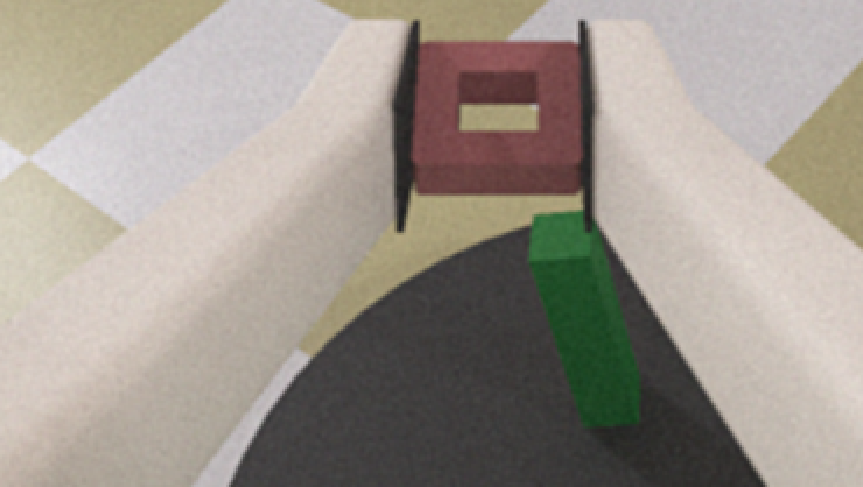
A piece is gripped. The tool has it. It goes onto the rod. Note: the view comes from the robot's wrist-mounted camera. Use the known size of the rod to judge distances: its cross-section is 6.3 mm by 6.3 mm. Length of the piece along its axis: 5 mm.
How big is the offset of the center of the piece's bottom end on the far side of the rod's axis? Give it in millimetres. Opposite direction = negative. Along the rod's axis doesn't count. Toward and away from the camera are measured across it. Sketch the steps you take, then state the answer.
Lower end at (498, 134), rod at (560, 234)
Gap along the axis ≈ 24.4 mm
Pushed straight on, it lands at (554, 307)
Its miss has a component of 67.2 px towards the camera
Scale that way ≈ 7.64 px/mm
Offset = 67.2 / 7.64 = 8.8 mm
Answer: -8.8
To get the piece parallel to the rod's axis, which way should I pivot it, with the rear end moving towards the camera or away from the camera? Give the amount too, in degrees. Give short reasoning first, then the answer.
Lower end at (498, 134)
10 mm back along its center line: (496, 57)
If it were straight, that would be at (472, 52)
The difference has a component of 9.4 px towards the camera
At about 7.8 px/mm, that's 9.4 / 7.8 = 1.2 mm
Its rear end leans asin(1.2 / 10) = 7° that way, so its lower end points away from the camera
Answer: 7° away
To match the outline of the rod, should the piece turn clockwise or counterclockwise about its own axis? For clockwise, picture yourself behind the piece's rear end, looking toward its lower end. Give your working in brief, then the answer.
Across its lower end, its midline runs from (418, 134) to (579, 134)
Matched to the rod, that would run from (418, 130) to (579, 138)
So it's rolled about 4° counterclockwise
Answer: clockwise
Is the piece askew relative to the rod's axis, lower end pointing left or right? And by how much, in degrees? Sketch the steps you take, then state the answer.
Lower end at (498, 134)
10 mm back along its center line: (496, 57)
If it were straight, that would be at (472, 52)
The difference has a component of 22.3 px right
At about 11.94 px/mm, that's 22.3 / 11.94 = 1.9 mm
Its rear end leans asin(1.9 / 10) = 11° that way, so its lower end points left
Answer: 11° left
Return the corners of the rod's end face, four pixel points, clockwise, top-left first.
(533, 214), (592, 208), (589, 256), (528, 261)
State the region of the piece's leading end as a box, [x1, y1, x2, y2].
[414, 75, 580, 198]
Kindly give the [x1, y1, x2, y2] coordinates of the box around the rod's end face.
[528, 208, 592, 261]
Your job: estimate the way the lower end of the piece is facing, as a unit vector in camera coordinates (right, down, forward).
[0.00, 0.71, 0.71]
